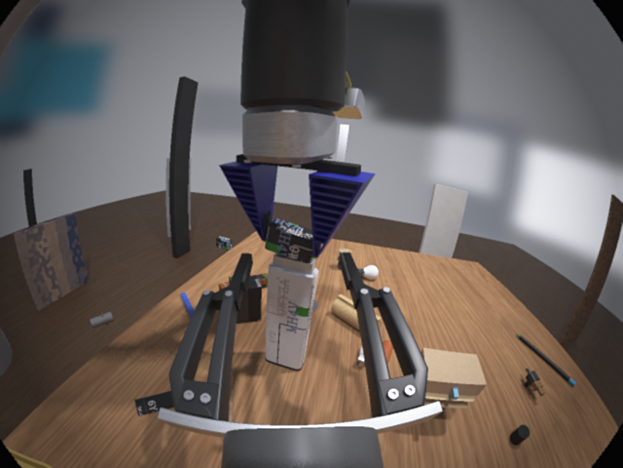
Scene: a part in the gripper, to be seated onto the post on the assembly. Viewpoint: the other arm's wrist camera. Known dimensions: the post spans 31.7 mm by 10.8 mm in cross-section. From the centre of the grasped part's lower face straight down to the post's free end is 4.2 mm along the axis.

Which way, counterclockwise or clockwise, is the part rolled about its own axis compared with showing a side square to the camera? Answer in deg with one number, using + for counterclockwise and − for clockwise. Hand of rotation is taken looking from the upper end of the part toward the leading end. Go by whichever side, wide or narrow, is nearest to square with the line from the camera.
-8
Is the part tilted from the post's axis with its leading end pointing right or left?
left
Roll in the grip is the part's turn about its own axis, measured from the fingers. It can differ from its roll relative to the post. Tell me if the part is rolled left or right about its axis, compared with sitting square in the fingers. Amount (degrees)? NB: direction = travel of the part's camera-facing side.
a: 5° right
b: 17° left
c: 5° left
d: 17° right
d
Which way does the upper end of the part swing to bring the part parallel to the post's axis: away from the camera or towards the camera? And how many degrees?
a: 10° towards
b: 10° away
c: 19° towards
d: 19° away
b
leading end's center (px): (289, 251)
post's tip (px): (294, 257)
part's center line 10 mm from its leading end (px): (292, 240)
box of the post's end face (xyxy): [272, 251, 316, 264]
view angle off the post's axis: 66°
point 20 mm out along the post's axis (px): (297, 232)
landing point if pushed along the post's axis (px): (288, 256)
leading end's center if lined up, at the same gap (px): (295, 252)
